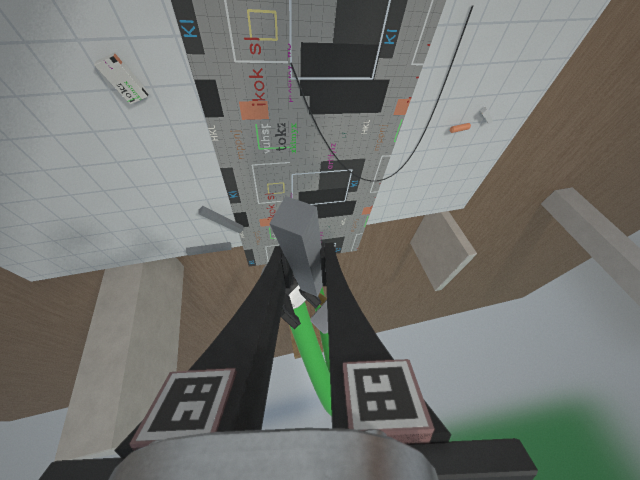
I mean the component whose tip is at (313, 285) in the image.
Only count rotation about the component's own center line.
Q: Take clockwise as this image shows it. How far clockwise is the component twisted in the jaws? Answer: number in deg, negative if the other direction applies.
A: 26
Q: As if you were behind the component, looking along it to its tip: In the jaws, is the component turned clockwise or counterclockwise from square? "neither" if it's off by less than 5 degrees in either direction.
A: clockwise
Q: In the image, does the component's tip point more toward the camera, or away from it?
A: away
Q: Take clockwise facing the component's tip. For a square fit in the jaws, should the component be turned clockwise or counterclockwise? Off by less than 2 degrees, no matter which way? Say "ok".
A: clockwise
